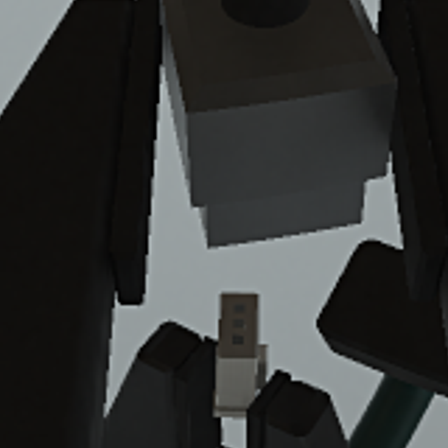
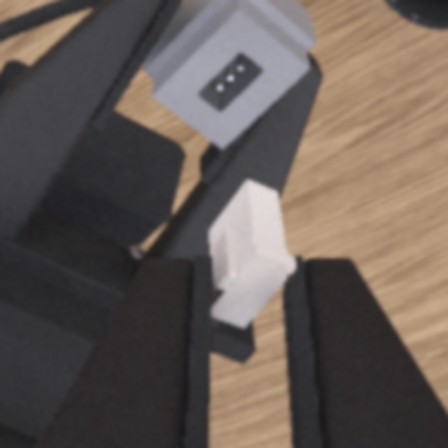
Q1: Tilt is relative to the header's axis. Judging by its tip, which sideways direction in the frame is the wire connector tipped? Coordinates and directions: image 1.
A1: Right

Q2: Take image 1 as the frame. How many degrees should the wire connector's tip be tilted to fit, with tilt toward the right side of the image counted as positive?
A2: -2°

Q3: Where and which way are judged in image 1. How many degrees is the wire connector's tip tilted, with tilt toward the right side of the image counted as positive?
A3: 2°

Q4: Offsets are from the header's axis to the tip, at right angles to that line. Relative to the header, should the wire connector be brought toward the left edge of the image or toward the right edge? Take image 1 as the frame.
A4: It should be brought toward the right edge.

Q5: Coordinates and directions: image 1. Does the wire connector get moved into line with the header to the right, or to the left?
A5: right

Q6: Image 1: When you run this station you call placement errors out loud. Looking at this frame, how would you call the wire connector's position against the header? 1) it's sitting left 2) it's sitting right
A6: 1

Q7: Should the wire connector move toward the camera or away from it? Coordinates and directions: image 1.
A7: away

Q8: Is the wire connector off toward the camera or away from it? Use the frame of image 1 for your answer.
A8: toward

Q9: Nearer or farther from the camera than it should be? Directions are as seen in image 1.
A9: nearer
